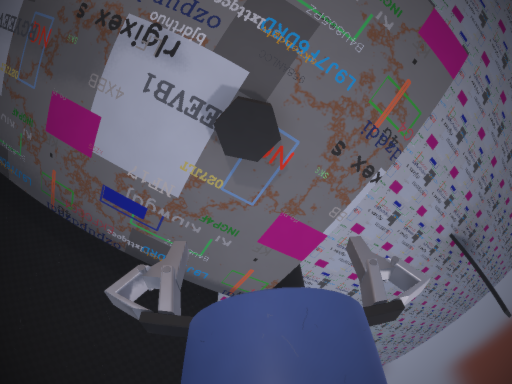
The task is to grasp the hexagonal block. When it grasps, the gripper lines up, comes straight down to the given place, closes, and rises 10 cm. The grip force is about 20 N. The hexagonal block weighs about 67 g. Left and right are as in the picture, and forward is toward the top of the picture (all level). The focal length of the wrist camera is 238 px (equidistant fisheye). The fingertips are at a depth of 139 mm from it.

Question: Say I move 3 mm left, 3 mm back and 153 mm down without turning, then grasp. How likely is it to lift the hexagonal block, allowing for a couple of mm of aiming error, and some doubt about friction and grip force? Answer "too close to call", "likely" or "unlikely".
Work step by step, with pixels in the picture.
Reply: Open fingertips: (215, 156) and (299, 154)
Their height above the table: 8 mm
Way in: clear.
The fingers overlap it by 13 mm from their tips.
They only catch its edge, so the first finger pushes it aside.
Answer: unlikely
